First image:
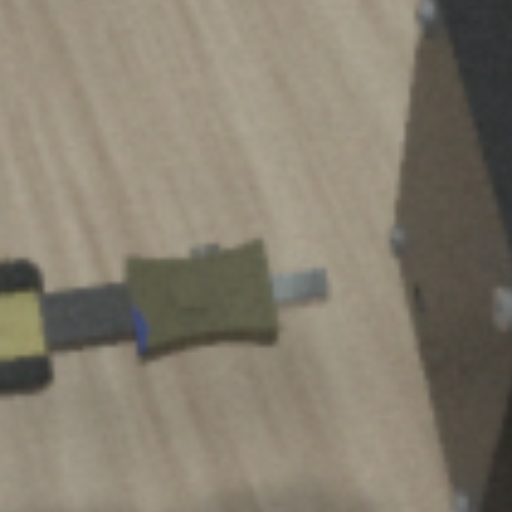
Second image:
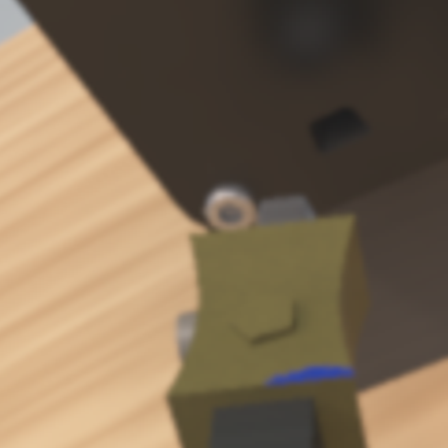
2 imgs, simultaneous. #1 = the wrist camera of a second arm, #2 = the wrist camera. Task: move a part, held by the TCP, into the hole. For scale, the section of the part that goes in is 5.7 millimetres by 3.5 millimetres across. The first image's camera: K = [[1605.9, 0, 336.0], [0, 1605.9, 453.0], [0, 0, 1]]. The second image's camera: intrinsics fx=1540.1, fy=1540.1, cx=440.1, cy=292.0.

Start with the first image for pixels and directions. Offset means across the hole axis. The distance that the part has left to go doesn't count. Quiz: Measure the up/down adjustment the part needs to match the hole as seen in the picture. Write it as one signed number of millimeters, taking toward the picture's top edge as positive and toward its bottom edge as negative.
-4.3 mm

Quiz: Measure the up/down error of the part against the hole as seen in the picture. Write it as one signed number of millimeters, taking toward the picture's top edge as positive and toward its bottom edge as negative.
+4.3 mm

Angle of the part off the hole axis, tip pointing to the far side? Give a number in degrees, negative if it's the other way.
1.2

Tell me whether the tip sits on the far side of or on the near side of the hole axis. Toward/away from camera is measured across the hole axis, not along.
far side

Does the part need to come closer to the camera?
Yes.

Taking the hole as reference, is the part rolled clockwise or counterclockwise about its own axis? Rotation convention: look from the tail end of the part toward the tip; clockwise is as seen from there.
clockwise

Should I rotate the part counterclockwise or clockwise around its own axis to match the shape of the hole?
counterclockwise

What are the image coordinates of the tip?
[326, 283]

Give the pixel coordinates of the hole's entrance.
[419, 301]

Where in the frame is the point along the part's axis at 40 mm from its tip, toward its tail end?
[74, 320]

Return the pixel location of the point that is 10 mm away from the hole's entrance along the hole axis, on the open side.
[357, 307]

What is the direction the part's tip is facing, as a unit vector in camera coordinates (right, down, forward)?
[0.98, -0.16, 0.15]

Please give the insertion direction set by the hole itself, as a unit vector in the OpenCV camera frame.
[0.98, -0.11, 0.13]

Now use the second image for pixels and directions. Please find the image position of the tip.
[285, 211]

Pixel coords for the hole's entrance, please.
[338, 129]

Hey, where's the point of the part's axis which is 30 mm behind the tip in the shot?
[271, 423]

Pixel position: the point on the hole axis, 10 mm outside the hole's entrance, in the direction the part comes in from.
[332, 184]

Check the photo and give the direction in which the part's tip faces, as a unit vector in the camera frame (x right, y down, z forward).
[-0.04, -0.62, 0.79]

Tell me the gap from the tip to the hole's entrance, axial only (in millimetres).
14.4 mm

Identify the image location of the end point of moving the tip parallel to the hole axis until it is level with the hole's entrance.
[296, 130]

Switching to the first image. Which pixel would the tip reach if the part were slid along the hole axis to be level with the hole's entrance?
[415, 275]

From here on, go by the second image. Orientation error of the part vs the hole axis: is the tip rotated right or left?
left

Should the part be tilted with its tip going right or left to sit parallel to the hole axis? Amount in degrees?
right, 2.5 deg
